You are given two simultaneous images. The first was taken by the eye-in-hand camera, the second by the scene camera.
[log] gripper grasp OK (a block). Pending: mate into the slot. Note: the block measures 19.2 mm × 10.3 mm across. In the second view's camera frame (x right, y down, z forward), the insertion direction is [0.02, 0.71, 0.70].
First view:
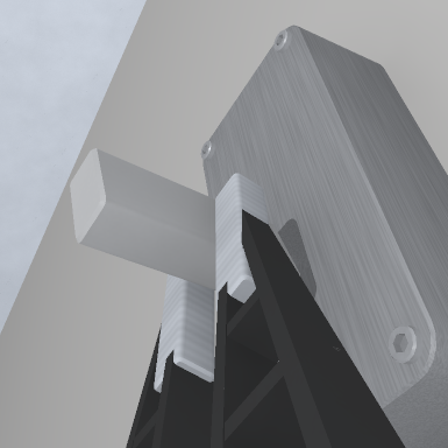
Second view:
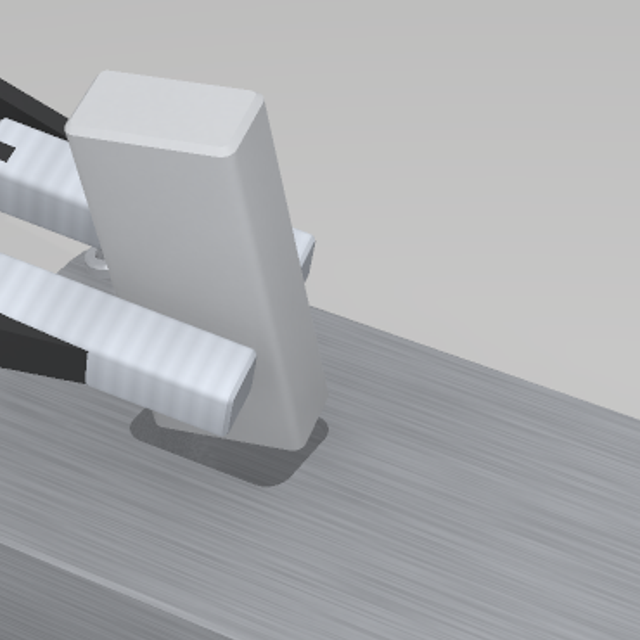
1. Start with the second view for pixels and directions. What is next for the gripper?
Swing the block's rear end 5 degrees right and 5 degrees to the far side, pivoting on its tip. Turn it 12 degrees clockwise, as seen from its rear end. Shift the block 1.9 mm left. Then guide it straight in.
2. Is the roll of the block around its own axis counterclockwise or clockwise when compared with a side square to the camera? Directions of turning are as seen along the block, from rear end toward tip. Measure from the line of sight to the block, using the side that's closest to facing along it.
Clockwise
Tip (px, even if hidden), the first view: (274, 266)
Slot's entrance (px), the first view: (288, 270)
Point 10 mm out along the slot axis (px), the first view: (249, 260)
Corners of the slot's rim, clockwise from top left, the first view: (294, 213), (319, 295), (282, 332), (262, 250)
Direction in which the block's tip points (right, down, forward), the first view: [0.81, 0.36, 0.47]
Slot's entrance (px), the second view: (229, 428)
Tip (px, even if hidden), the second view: (242, 411)
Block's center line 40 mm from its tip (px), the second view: (175, 155)
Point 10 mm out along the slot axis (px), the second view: (219, 364)
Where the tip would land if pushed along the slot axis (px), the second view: (245, 426)
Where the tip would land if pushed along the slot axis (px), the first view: (283, 268)
